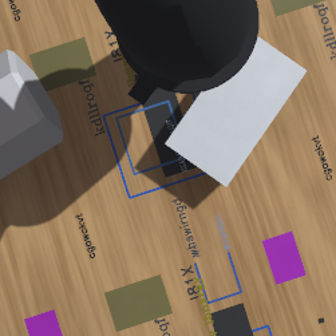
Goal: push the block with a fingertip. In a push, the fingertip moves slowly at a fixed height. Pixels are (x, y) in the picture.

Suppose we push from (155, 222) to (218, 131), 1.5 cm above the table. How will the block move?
It slides along with almost no turn.
